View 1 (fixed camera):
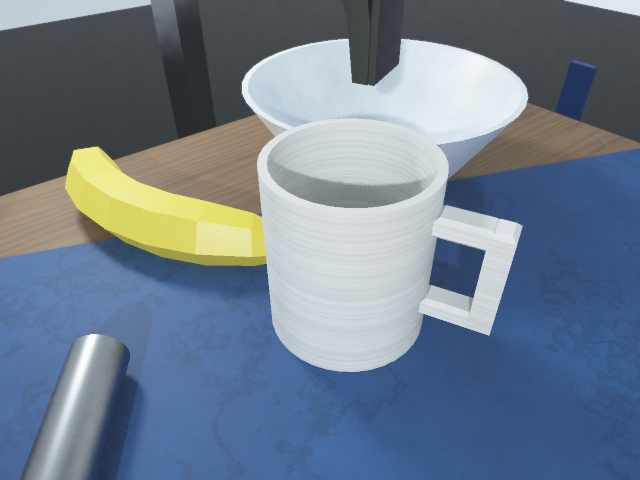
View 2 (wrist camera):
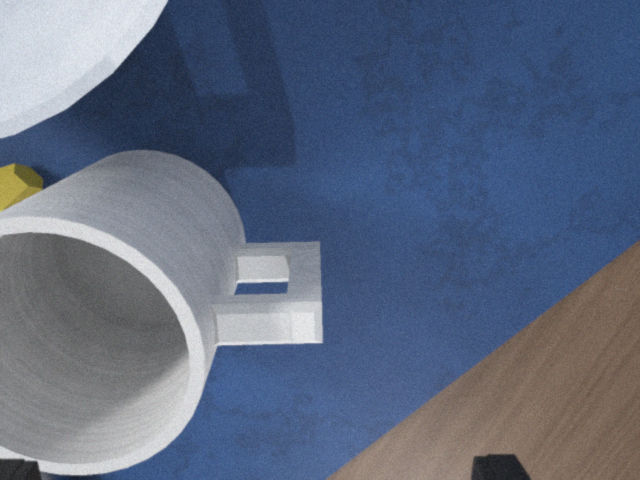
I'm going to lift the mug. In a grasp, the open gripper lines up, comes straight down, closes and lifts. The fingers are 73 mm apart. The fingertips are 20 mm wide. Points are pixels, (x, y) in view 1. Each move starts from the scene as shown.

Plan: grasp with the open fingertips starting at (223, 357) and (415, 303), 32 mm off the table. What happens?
A finger hits the mug on the way in.

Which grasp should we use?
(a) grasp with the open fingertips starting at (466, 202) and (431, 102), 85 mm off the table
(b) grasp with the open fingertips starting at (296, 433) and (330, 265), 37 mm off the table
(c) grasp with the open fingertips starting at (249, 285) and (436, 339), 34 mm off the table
(b)

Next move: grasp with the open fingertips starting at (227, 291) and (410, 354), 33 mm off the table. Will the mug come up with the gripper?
No

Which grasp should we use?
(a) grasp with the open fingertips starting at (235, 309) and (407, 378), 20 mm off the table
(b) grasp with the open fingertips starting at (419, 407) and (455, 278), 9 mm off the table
(b)
